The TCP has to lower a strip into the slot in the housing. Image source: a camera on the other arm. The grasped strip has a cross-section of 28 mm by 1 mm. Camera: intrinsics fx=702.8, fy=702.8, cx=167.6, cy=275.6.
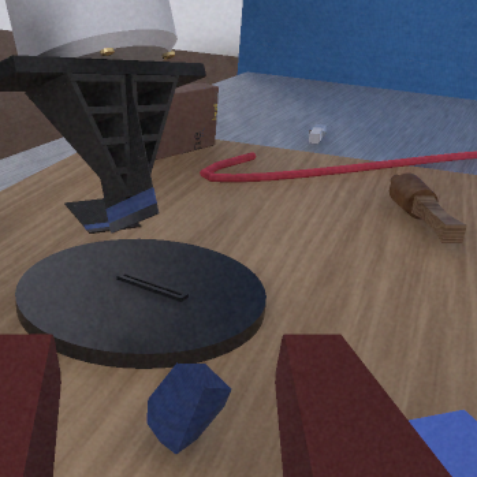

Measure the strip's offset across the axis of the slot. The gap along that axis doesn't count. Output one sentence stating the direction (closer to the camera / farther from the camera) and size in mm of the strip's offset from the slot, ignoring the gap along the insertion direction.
The strip is 7 mm closer to the camera.

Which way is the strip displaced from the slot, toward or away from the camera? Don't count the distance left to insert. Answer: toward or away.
toward

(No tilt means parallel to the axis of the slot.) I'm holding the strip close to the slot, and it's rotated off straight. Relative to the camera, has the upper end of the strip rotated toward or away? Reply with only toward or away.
away

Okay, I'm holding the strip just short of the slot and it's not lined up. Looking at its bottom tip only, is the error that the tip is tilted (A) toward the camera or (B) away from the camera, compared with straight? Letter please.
A

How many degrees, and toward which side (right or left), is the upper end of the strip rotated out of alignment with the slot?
13° to the left

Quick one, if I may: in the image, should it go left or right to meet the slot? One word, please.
right

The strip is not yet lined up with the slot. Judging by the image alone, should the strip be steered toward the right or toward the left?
Toward the right

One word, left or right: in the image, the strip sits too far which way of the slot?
left
